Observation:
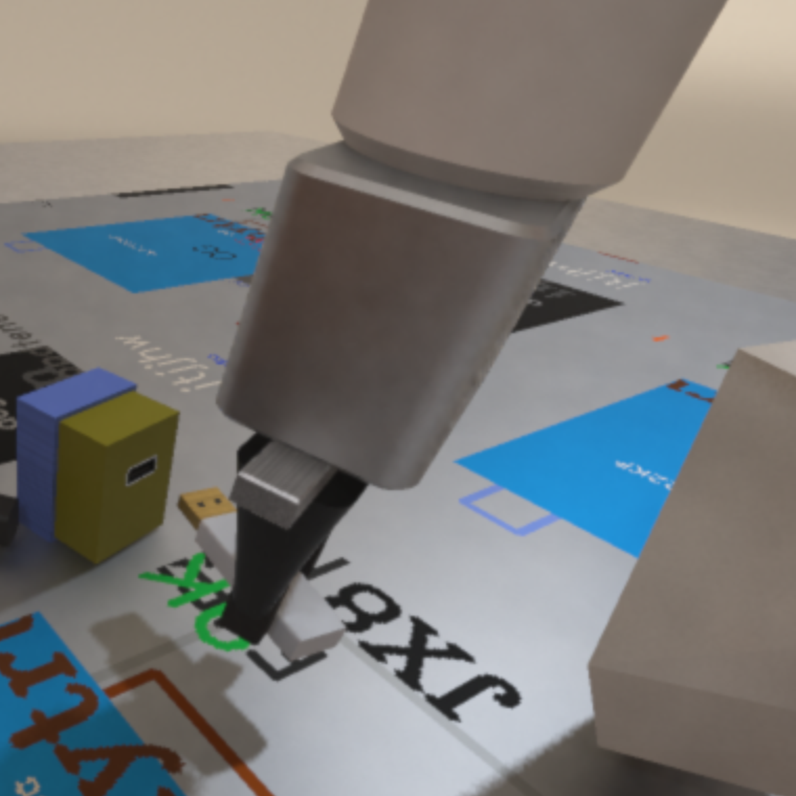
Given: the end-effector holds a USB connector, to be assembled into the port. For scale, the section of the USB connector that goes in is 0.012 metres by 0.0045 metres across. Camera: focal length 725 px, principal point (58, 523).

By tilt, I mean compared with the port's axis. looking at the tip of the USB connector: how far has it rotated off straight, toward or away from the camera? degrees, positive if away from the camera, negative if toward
+12°

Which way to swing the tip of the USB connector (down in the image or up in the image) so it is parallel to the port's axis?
down

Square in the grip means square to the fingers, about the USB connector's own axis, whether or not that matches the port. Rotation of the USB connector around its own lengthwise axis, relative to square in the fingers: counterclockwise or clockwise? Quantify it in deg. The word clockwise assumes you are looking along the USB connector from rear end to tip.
2° counterclockwise

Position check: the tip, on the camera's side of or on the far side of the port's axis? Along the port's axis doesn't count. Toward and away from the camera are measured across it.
camera's side

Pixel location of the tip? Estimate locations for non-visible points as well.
(196, 496)

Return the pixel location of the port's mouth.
(141, 470)

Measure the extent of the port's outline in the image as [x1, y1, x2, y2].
[126, 456, 156, 485]

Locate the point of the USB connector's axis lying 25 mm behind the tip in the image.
(247, 558)

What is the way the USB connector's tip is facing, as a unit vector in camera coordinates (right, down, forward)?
[-0.39, -0.65, 0.65]

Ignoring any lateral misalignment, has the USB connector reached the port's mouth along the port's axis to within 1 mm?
no

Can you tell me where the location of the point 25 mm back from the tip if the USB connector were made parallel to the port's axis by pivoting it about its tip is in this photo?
(275, 537)

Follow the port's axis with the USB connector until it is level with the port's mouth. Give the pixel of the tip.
(137, 464)

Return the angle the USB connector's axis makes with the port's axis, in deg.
22
